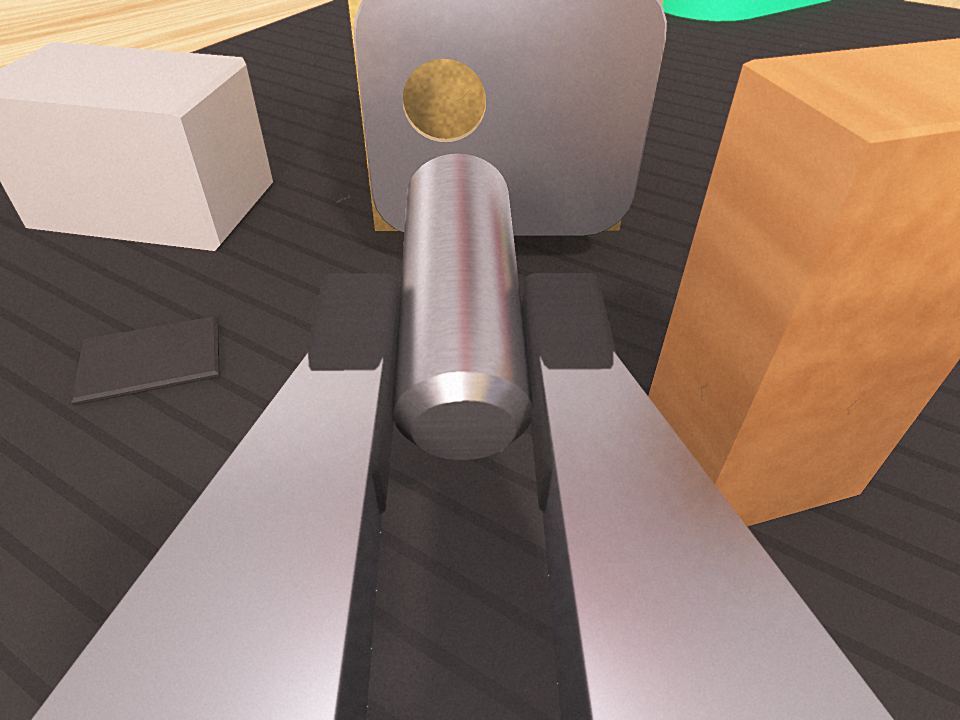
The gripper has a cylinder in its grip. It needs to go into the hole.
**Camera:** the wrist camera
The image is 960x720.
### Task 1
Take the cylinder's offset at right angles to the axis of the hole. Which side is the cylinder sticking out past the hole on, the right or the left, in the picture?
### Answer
right
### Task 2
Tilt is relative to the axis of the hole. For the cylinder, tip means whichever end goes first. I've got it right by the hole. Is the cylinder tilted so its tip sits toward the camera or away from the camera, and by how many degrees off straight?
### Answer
Tip toward the camera, 5°
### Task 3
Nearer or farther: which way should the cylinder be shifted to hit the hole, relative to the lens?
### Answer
Farther
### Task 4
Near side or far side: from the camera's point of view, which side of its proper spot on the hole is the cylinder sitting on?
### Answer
Near side
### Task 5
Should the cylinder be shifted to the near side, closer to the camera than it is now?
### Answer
No
